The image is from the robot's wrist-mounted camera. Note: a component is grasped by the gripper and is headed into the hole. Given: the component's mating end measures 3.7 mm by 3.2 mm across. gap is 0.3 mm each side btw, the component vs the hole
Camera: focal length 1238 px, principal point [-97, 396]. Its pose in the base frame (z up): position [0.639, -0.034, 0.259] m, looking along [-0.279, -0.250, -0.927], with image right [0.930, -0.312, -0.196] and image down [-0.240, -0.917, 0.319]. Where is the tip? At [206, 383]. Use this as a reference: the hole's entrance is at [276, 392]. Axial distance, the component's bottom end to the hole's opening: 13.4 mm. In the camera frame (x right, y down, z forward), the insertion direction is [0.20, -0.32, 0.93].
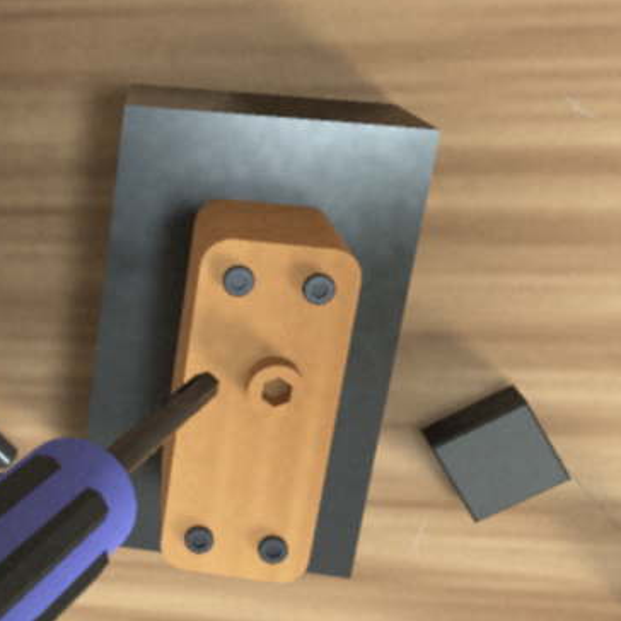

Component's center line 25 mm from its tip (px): [130, 450]
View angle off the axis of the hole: 19°
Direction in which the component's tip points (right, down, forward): [0.53, -0.30, 0.79]
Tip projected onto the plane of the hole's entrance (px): [203, 353]
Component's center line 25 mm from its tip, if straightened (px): [214, 455]

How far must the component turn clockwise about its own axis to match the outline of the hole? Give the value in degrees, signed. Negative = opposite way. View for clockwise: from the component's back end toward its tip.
-1

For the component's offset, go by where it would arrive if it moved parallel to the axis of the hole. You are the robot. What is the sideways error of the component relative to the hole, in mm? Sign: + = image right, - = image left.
-8.5 mm

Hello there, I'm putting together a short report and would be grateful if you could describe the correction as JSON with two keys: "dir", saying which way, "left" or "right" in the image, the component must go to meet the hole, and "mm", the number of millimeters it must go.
{"dir": "right", "mm": 8.5}

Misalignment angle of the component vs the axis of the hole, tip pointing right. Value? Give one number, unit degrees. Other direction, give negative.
21

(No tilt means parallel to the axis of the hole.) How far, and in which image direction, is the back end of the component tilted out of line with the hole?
21° to the left

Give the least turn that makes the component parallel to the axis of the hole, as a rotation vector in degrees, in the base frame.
[5, 21, 0]

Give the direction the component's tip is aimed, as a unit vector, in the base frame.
[0.35, -0.08, -0.93]

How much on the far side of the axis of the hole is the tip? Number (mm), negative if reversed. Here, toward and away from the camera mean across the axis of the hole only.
-7.3

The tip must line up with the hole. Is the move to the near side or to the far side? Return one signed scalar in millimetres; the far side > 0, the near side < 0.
7.3

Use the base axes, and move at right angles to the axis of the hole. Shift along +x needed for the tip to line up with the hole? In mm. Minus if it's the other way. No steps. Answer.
8.0
